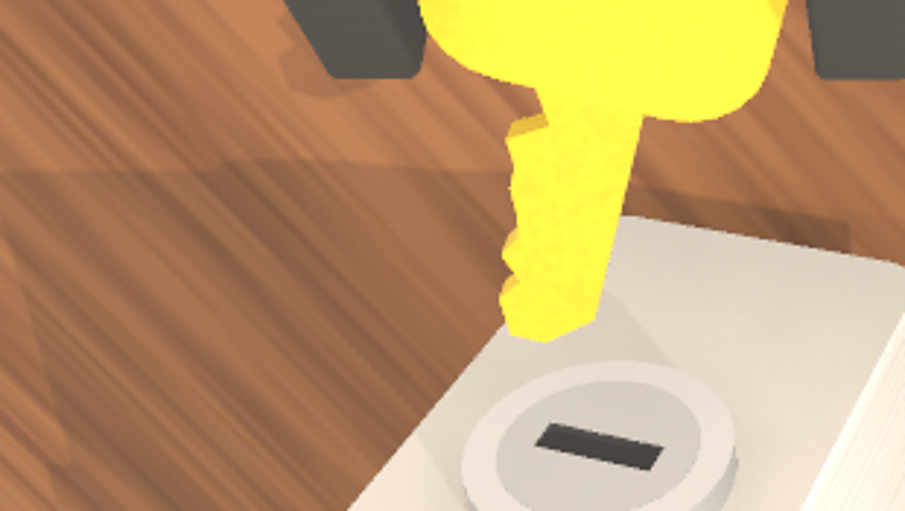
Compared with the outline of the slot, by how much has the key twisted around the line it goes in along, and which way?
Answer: Anticlockwise, 16°.
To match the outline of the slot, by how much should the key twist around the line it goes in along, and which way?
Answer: Clockwise, 16°.
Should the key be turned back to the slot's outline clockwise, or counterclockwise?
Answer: clockwise
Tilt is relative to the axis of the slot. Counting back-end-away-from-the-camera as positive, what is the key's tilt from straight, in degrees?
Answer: -8 degrees
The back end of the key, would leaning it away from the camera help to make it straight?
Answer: Yes
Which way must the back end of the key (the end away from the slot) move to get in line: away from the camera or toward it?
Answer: Away from the camera
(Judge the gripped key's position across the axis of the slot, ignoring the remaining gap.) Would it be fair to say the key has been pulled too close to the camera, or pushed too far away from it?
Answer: pushed
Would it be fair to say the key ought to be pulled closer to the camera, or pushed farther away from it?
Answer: pulled
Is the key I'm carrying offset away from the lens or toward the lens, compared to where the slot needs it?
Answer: It's offset away from the lens.
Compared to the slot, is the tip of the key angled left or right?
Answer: Left.
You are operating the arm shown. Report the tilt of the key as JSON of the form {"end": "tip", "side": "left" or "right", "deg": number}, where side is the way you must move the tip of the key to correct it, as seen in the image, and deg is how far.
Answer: {"end": "tip", "side": "right", "deg": 15}
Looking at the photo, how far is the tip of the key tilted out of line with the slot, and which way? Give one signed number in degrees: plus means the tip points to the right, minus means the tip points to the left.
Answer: -15°
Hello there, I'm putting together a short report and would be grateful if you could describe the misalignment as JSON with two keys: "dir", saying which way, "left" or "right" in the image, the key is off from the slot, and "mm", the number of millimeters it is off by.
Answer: {"dir": "left", "mm": 3.6}
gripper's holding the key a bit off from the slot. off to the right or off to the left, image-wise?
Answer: to the left
